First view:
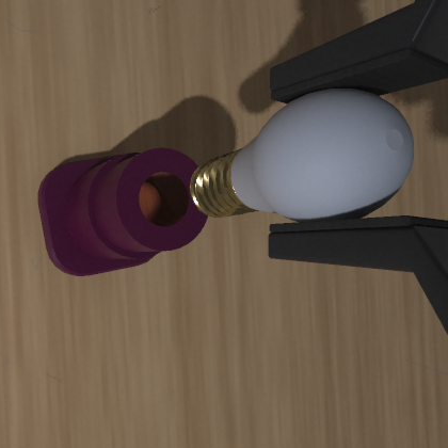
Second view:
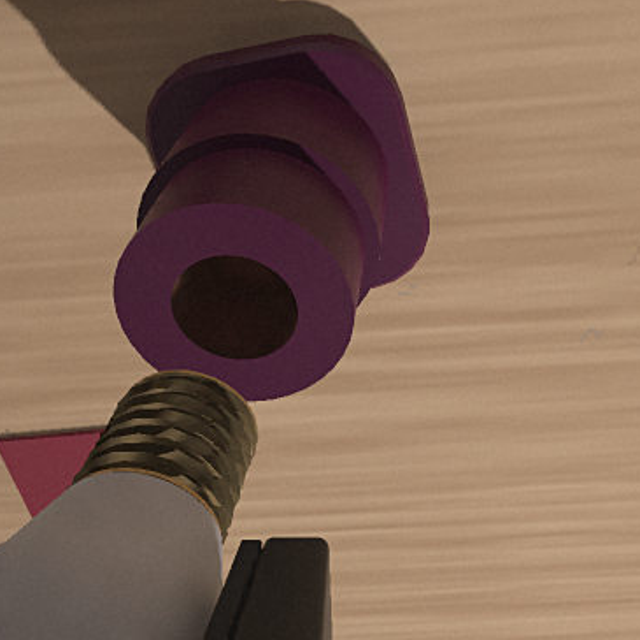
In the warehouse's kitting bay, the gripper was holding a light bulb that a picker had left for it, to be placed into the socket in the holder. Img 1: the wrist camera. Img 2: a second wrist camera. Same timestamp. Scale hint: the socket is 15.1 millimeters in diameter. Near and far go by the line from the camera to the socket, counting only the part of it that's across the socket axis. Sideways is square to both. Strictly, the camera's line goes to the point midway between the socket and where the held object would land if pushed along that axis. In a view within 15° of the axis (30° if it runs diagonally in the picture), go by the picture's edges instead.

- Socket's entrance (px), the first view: (164, 199)
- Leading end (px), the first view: (213, 189)
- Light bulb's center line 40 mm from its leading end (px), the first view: (390, 141)
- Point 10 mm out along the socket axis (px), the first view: (185, 194)
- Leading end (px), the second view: (190, 423)
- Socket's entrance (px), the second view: (234, 309)
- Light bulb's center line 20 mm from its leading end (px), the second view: (109, 596)
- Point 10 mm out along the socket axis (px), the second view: (214, 362)
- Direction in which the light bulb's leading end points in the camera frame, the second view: [0.04, -0.46, 0.89]
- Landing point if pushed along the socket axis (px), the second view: (235, 304)
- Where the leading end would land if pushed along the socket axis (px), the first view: (166, 200)

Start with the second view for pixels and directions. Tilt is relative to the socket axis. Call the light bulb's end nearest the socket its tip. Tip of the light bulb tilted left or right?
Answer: Right

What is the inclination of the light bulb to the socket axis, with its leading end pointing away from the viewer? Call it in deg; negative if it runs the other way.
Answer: 1

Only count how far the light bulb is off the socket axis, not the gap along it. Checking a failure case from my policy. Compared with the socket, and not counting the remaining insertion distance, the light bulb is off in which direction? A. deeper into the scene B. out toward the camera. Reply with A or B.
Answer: B

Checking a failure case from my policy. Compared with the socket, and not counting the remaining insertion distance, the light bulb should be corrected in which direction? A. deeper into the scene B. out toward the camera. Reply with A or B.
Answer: A
